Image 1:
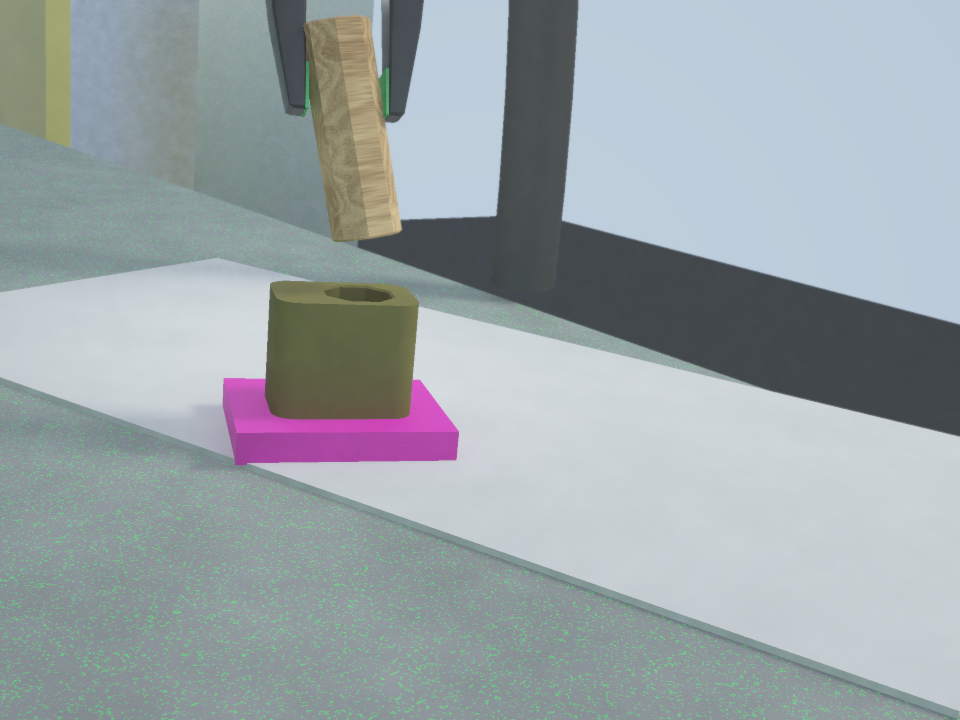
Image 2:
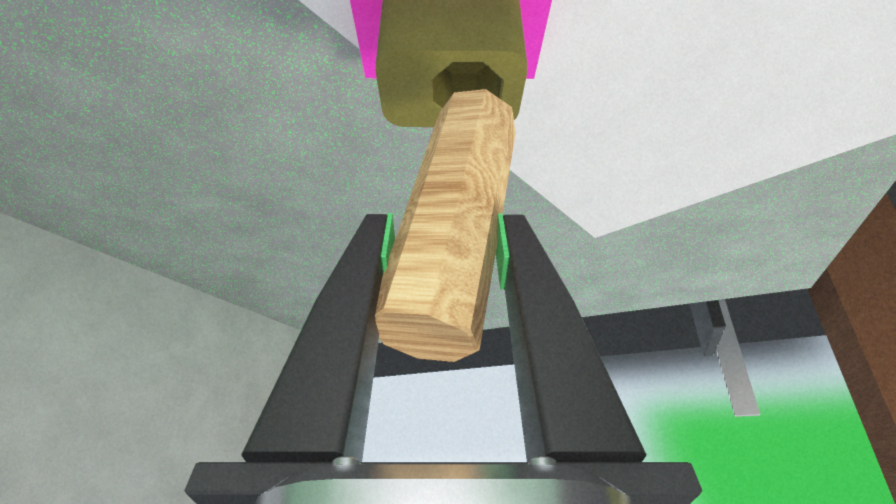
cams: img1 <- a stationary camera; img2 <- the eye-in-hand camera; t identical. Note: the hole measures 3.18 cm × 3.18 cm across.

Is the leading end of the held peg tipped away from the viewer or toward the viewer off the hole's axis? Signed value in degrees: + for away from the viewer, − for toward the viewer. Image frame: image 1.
-6

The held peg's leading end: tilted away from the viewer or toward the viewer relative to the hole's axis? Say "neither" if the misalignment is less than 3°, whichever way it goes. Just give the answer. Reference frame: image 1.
Toward

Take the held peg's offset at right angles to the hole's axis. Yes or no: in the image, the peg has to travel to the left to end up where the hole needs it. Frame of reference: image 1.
Yes

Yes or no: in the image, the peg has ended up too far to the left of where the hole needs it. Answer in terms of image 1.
No

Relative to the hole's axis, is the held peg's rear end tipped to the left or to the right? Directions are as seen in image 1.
Left

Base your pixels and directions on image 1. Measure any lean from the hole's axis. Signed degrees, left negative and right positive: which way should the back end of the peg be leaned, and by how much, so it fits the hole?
+13°

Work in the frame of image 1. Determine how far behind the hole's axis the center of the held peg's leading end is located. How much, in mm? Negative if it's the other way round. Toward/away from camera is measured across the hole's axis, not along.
+8.2

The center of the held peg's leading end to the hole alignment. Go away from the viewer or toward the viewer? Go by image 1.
Toward

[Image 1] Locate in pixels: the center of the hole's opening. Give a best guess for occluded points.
[358, 293]

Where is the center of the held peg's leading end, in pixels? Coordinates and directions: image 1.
[367, 236]

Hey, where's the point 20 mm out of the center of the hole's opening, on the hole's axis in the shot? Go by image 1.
[361, 252]

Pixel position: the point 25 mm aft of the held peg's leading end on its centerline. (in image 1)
[359, 185]

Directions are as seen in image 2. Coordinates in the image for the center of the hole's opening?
[466, 91]

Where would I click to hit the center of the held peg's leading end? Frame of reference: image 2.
[477, 122]

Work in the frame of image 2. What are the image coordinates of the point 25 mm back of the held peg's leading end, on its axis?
[467, 161]

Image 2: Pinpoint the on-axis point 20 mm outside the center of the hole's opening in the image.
[467, 124]

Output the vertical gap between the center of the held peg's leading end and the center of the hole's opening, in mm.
26.3

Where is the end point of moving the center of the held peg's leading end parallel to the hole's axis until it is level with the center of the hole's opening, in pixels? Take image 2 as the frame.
[475, 78]

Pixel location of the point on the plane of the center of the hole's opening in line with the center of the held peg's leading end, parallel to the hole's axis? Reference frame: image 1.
[363, 289]
